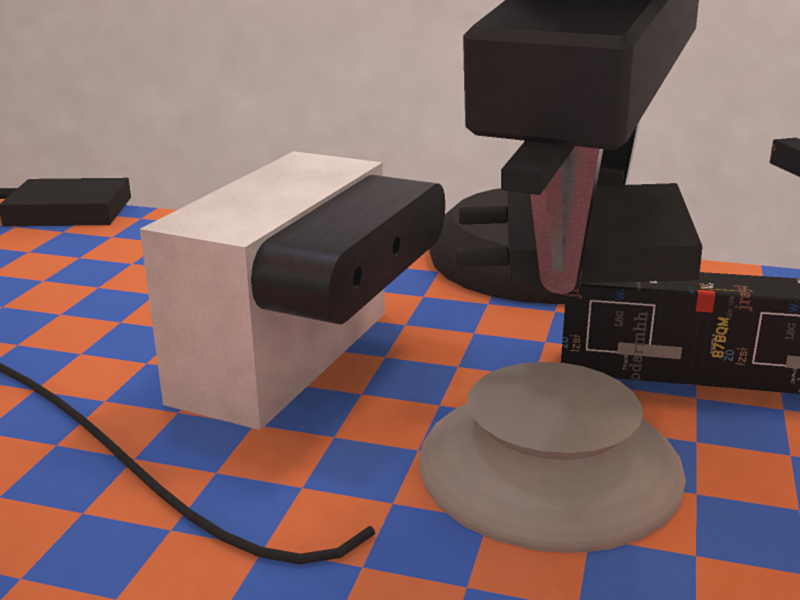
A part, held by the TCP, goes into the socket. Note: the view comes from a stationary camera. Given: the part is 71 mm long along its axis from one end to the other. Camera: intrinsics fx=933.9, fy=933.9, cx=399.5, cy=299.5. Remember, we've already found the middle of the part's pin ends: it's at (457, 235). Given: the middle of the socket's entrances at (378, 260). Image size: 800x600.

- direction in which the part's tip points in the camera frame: [-0.99, 0.02, 0.11]
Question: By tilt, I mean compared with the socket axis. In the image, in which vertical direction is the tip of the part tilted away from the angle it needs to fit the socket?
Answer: Down
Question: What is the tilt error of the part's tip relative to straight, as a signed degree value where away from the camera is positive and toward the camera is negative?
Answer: -16°
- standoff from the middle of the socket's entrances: 22 mm
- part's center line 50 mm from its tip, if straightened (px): (616, 260)
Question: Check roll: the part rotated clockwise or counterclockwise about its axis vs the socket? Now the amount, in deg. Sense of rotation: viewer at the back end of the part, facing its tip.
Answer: counterclockwise, 7°
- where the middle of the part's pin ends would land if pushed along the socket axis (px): (393, 226)
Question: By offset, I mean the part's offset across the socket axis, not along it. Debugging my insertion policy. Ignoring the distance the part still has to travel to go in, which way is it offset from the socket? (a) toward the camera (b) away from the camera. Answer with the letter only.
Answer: b
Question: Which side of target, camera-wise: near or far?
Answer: Far.
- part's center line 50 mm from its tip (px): (619, 231)
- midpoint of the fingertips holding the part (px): (585, 244)
